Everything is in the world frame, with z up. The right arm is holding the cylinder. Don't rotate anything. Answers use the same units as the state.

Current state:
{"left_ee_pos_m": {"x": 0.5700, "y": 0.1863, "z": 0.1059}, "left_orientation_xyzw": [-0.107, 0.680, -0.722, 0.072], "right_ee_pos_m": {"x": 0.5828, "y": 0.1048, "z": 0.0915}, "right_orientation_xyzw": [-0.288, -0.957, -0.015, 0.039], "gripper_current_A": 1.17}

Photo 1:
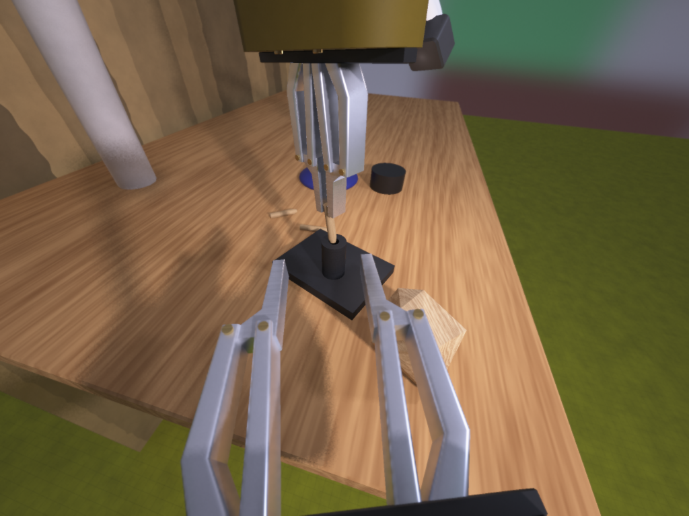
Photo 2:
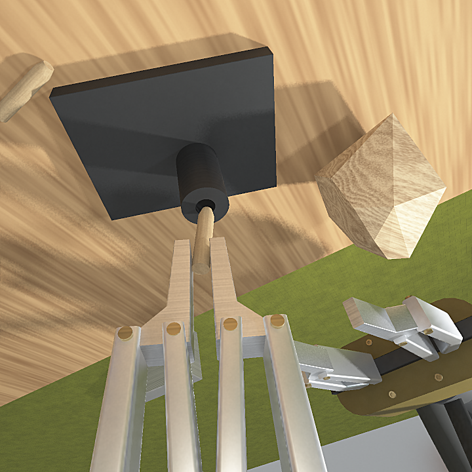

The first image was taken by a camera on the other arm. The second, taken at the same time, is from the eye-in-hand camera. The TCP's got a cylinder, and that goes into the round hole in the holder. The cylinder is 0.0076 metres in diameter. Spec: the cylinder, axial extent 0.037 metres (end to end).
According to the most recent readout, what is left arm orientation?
[-0.107, 0.680, -0.722, 0.072]
